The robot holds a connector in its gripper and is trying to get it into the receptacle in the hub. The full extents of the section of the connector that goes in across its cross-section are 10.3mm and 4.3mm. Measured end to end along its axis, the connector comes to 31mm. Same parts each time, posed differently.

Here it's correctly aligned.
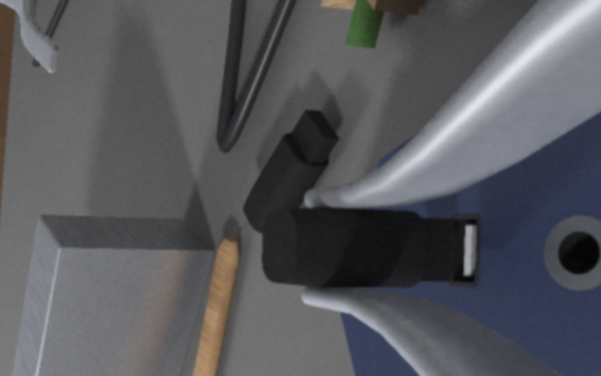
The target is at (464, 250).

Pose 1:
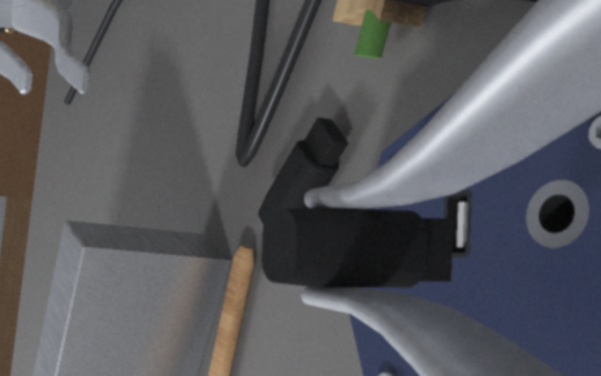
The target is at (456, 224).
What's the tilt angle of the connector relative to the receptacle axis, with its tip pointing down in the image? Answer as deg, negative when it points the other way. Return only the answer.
-4

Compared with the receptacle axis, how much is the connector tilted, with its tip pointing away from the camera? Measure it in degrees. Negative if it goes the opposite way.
2

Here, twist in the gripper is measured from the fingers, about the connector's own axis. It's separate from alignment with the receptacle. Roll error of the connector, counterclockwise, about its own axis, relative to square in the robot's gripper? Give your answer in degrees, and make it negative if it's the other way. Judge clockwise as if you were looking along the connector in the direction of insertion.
0

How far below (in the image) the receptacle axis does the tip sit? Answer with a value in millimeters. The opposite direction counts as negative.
4.7

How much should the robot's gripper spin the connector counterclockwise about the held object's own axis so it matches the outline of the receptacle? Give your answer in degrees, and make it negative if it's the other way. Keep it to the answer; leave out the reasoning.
4

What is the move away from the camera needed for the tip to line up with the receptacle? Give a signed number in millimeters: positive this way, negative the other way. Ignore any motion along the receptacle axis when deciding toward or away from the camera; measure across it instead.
10.8

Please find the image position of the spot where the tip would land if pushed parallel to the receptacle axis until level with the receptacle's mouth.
(502, 256)

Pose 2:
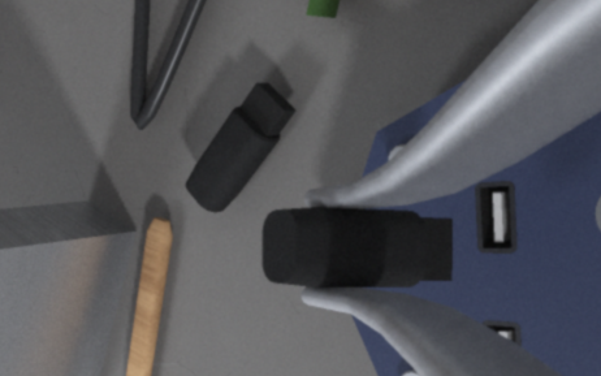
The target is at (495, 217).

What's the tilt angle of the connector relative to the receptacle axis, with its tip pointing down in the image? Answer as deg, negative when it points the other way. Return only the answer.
10

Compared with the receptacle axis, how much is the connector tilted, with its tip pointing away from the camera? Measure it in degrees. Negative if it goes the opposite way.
-17

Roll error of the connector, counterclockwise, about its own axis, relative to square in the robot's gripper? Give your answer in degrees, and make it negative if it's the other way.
2

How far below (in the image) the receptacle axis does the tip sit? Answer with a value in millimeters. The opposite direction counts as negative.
3.6

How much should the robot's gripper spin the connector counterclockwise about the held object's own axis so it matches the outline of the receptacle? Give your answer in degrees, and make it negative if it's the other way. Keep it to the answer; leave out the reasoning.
-2

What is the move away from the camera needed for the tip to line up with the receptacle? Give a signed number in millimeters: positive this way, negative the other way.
-3.7

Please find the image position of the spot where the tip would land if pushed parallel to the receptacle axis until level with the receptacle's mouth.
(478, 242)

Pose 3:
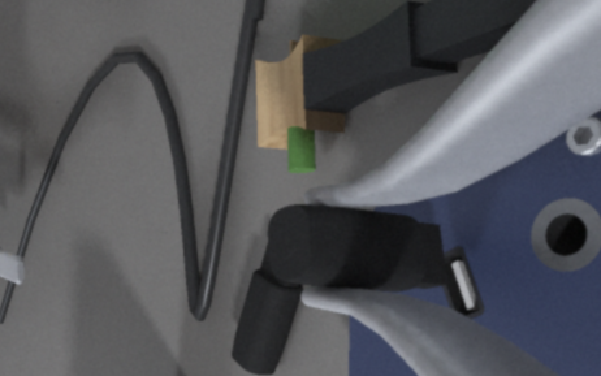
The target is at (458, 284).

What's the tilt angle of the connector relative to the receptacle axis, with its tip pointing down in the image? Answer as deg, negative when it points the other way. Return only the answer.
2

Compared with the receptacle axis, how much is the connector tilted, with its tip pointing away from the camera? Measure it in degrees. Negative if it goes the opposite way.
5

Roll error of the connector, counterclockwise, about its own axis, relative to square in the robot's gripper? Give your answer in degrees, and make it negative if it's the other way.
13

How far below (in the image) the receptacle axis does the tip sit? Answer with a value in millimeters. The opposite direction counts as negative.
-4.5

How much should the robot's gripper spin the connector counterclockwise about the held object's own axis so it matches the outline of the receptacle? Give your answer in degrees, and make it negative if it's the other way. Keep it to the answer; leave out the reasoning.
12

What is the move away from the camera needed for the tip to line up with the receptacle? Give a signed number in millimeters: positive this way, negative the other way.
-1.9

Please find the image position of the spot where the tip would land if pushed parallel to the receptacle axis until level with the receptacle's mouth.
(450, 257)

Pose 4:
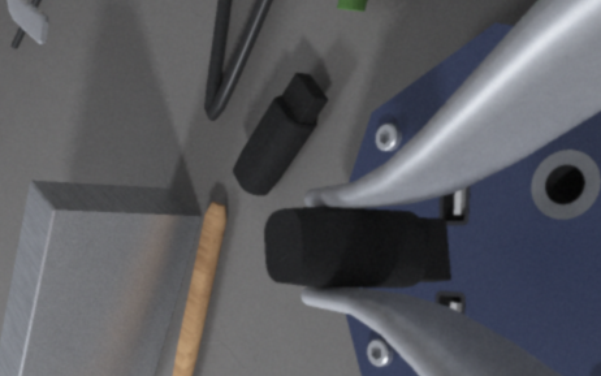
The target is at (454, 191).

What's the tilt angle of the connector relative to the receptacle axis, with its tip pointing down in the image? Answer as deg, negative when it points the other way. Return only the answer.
0

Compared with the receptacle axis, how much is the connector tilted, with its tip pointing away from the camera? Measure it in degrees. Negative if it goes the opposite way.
0

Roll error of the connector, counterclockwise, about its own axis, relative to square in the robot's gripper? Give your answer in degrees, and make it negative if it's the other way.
8

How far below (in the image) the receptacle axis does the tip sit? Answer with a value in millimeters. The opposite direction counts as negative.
10.3

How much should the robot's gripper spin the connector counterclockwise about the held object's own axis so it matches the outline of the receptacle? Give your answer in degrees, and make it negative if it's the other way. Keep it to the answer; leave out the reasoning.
-8

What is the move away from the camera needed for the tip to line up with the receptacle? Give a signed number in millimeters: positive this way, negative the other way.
6.8

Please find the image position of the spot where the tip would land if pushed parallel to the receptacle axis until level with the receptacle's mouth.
(483, 252)

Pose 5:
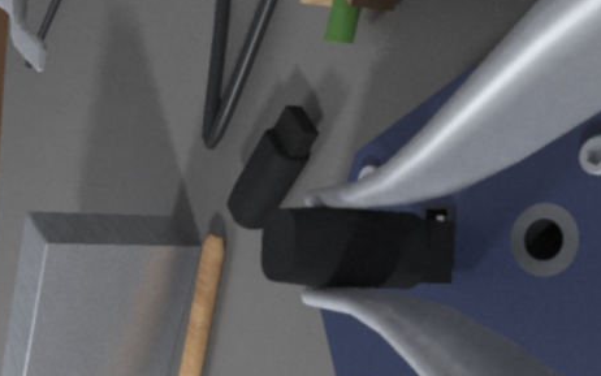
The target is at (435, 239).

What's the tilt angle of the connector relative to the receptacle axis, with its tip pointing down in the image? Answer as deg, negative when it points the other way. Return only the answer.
1

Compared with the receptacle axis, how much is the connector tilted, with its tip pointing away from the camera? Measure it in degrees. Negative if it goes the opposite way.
-1

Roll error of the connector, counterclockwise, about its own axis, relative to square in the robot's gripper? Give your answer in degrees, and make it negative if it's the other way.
0

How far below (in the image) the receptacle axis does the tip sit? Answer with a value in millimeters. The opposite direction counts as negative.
2.0

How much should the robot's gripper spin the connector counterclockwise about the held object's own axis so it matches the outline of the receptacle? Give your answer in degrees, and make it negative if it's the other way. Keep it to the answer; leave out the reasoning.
0

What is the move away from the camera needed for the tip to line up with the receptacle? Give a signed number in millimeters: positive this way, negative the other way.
3.4

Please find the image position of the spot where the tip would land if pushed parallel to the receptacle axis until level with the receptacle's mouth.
(451, 252)

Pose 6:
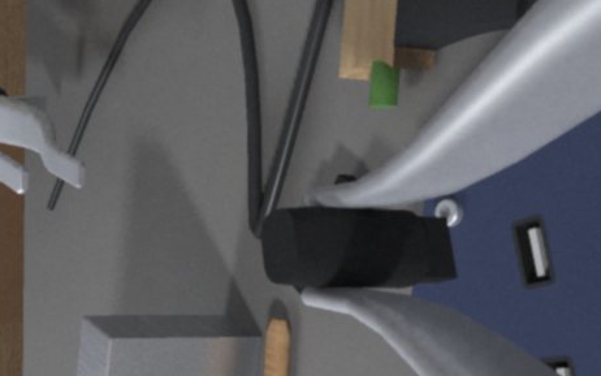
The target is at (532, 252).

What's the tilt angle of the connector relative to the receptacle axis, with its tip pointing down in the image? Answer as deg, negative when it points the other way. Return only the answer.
0

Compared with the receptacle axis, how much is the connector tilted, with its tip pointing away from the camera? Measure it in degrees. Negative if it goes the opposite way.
0

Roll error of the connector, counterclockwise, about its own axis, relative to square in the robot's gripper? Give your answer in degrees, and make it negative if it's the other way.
15

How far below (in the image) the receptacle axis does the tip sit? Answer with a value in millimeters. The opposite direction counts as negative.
0.0

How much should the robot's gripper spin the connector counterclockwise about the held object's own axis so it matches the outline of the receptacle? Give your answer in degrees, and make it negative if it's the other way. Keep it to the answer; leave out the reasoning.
0

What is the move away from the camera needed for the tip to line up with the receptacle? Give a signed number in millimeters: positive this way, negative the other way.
-0.1

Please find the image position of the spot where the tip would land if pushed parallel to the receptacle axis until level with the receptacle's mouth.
(532, 252)

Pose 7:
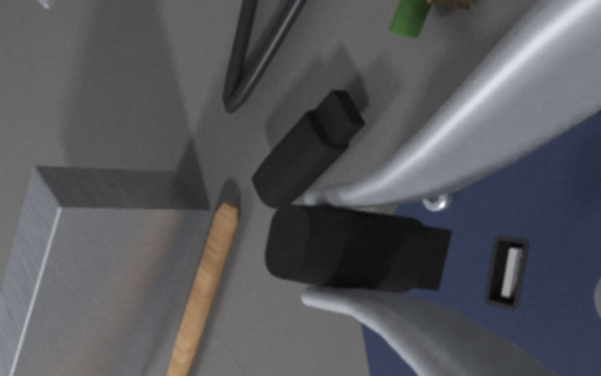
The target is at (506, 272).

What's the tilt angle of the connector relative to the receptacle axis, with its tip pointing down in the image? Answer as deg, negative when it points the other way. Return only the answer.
5

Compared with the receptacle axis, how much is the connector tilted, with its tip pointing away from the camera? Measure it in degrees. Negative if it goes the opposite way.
0

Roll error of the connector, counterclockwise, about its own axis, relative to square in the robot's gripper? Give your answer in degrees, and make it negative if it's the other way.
-9

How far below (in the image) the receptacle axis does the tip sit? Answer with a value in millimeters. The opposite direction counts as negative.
-2.5

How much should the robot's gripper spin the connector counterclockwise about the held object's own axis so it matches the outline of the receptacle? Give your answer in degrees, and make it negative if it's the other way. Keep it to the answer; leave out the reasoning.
0

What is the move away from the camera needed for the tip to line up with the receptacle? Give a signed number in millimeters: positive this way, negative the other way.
-3.4

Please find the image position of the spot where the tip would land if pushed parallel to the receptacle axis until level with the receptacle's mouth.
(487, 258)
